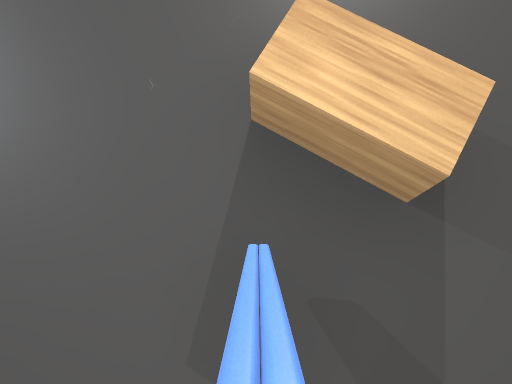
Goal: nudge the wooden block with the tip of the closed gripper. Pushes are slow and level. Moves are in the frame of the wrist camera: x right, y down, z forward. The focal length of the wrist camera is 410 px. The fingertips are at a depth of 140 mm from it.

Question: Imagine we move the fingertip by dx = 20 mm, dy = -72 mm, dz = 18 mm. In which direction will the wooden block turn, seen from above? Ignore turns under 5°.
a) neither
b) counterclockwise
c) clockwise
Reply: c
